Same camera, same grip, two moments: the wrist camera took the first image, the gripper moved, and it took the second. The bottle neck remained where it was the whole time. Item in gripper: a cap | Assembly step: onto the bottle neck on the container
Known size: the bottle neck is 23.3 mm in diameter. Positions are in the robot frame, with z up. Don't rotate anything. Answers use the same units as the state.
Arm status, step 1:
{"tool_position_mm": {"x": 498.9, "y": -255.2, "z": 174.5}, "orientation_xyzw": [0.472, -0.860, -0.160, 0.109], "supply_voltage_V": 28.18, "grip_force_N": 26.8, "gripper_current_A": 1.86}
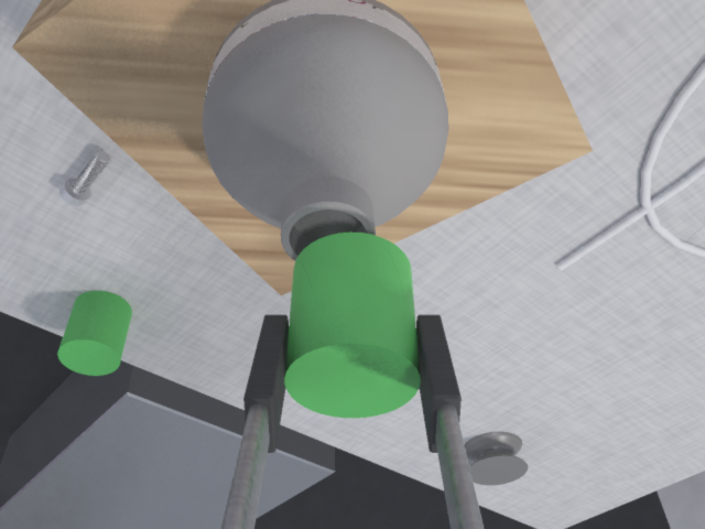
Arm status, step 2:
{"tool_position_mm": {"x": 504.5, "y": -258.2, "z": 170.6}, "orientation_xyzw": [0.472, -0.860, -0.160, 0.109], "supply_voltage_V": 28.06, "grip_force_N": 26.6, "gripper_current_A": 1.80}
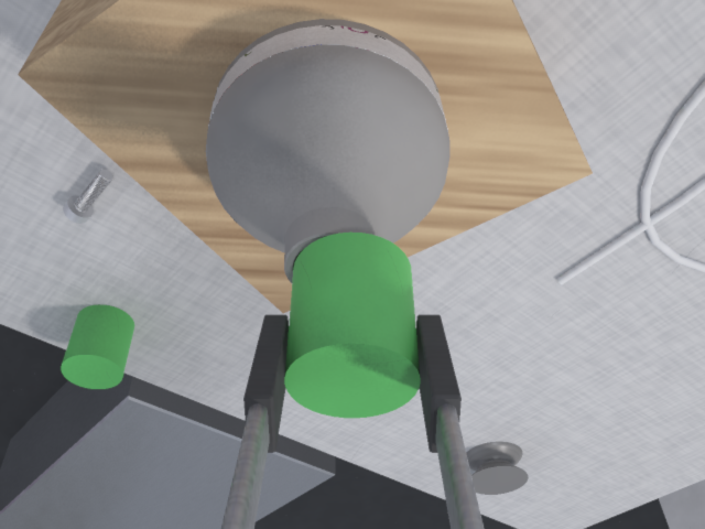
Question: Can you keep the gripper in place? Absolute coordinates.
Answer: {"x": 504.5, "y": -258.2, "z": 170.6}

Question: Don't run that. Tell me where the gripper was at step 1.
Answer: {"x": 498.9, "y": -255.2, "z": 174.5}

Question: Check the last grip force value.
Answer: 26.6 N
